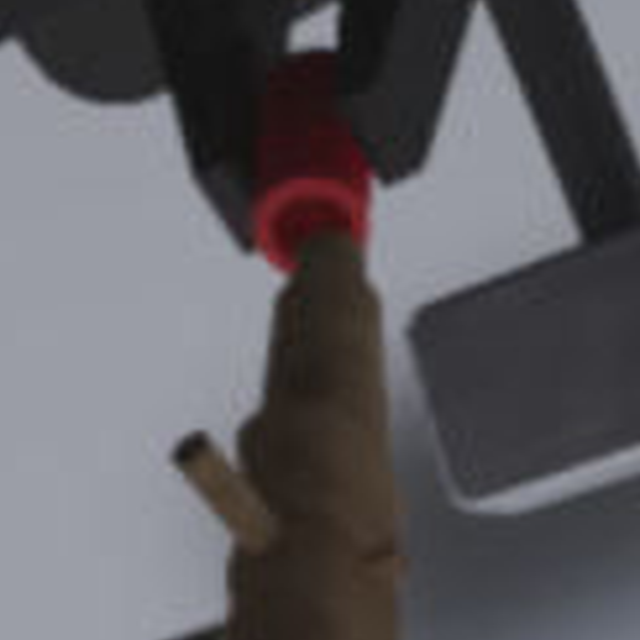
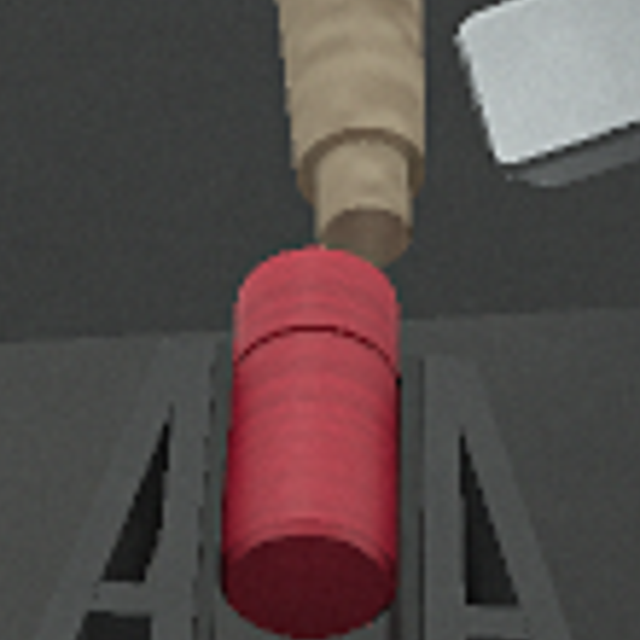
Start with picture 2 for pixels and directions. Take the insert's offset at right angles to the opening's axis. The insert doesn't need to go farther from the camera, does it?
No, it doesn't.
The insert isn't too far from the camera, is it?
Yes, it is.
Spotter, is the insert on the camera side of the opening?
No
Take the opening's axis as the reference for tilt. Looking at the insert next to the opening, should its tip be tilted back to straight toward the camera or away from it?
Its tip should be tilted back toward the camera.
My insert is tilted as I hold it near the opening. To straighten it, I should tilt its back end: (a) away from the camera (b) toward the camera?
a
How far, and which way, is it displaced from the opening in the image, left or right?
3.1 mm right
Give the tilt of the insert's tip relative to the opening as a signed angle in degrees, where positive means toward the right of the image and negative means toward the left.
+3°
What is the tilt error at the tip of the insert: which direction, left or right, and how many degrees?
Right, 3°
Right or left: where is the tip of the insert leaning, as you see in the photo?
right
